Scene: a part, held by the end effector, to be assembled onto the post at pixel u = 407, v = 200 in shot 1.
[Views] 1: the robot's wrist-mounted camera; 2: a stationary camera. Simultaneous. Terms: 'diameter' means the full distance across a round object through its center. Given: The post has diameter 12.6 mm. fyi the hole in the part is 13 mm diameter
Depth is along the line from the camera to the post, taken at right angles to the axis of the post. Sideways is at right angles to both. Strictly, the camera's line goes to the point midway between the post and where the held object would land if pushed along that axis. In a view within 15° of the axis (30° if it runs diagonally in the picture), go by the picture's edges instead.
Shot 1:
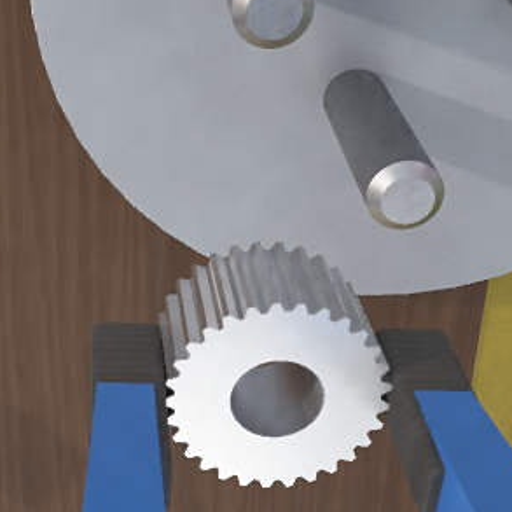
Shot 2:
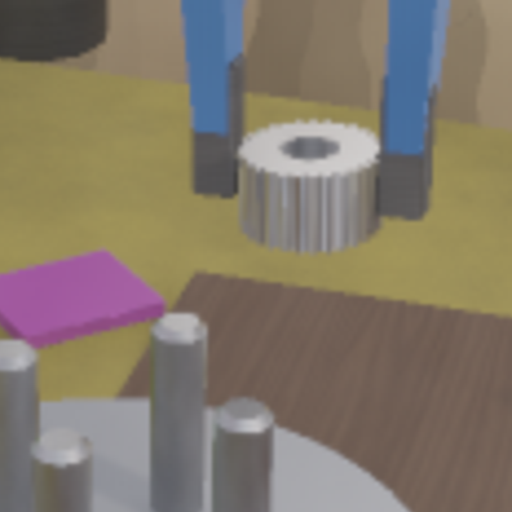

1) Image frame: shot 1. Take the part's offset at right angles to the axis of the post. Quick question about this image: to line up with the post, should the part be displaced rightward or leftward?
It should be displaced rightward.
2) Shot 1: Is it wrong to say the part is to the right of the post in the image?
Yes
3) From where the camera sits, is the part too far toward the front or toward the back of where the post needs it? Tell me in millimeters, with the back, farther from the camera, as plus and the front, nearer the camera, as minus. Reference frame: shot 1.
+1 mm
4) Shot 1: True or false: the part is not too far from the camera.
False
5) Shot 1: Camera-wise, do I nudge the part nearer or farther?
nearer
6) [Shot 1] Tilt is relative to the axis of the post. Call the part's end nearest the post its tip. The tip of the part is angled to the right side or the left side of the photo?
It is angled to the left side.
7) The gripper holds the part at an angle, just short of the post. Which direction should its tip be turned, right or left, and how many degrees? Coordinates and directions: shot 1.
Right, 3 degrees
